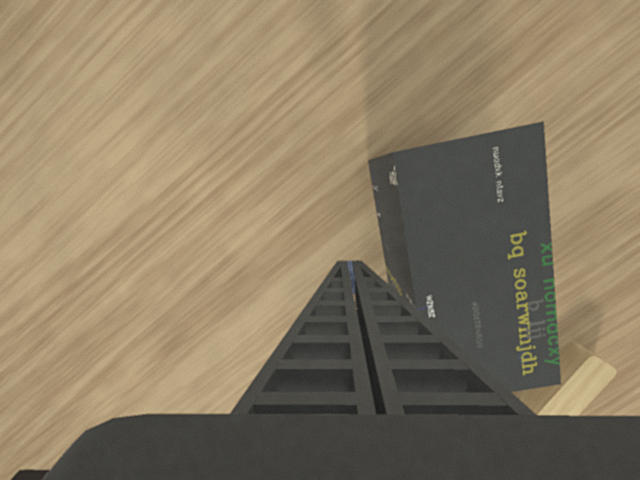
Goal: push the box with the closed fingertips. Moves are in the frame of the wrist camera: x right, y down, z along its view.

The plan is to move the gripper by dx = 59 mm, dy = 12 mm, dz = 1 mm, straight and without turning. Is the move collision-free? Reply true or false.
false

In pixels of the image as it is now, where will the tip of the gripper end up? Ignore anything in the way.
[467, 290]

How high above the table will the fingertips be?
56 mm

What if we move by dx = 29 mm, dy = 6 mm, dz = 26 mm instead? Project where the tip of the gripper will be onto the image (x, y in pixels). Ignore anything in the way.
[394, 273]

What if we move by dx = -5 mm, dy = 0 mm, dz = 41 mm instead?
[335, 261]

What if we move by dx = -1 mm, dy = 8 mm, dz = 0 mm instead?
[348, 282]

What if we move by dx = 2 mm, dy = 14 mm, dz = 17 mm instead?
[350, 288]
